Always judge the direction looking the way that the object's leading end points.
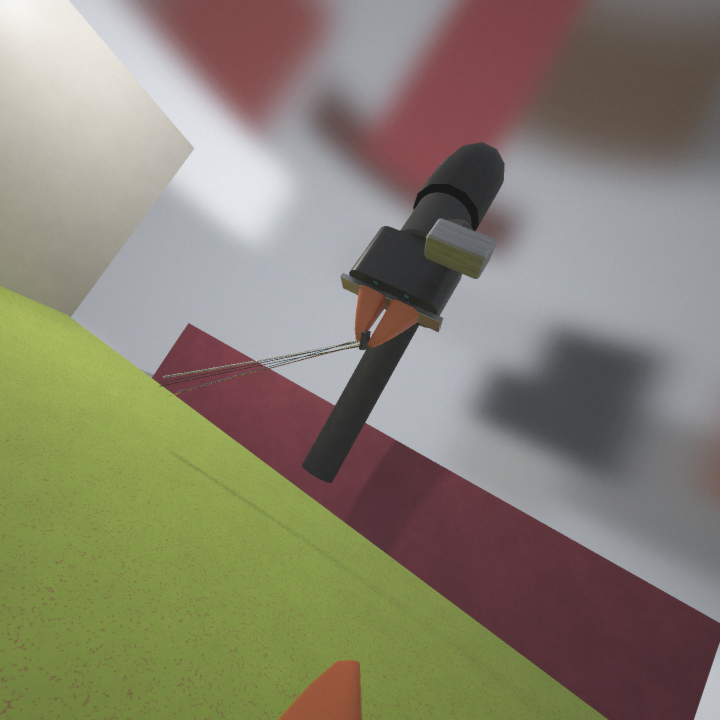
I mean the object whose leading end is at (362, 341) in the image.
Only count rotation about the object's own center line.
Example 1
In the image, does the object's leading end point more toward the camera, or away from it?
Toward

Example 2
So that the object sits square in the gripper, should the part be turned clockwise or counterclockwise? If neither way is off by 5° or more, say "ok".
Counterclockwise

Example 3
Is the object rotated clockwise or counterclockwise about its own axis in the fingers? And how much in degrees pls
15° clockwise
